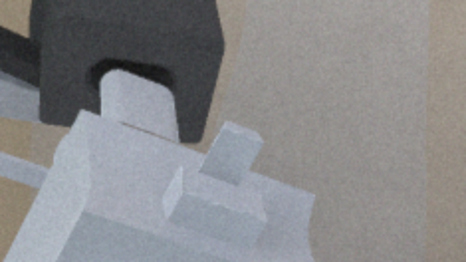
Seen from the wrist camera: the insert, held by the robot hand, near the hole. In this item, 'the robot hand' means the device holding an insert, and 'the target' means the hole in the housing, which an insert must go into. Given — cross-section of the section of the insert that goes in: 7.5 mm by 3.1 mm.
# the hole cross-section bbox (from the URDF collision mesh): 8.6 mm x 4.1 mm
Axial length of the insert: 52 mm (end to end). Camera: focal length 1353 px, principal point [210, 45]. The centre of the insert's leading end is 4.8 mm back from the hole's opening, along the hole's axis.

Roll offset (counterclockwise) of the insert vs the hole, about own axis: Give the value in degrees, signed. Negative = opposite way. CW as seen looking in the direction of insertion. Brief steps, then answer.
Across its tip, its midline runs from [101, 77] to [171, 103]
Matched to the hole, that would run from [99, 85] to [174, 95]
So it's rolled about 14° clockwise
Answer: -14

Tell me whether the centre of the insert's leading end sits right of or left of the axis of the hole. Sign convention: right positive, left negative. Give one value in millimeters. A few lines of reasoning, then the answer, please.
Tip at [136, 90], hole at [131, 81]
Gap along the axis ≈ 4.8 mm
Pushed straight in, it lands at [134, 66]
Its miss has a component of 4.5 px right
Scale that way ≈ 9.98 px/mm
Offset = 4.5 / 9.98 = 0.5 mm
Answer: 0.5

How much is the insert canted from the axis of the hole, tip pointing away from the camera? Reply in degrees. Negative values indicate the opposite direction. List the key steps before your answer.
Tip at [136, 90]
20 mm back along its center line: [147, 210]
If it were straight, that would be at [147, 210]
The difference has a component of 0.0 px farther from the camera
At about 9.75 px/mm, that's 0.0 / 9.75 = 0.0 mm
Its back end leans asin(0.0 / 20) = 0° that way
Answer: 0

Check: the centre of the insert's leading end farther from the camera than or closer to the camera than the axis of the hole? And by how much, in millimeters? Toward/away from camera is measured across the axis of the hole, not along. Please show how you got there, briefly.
Tip at [136, 90], hole at [131, 81]
Gap along the axis ≈ 4.8 mm
Pushed straight in, it lands at [134, 66]
Its miss has a component of 15.1 px closer to the camera
Scale that way ≈ 8.65 px/mm
Offset = 15.1 / 8.65 = 1.7 mm
Answer: 1.7 mm closer
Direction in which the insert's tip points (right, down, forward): [-0.09, -0.48, 0.87]
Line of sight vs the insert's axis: 30°
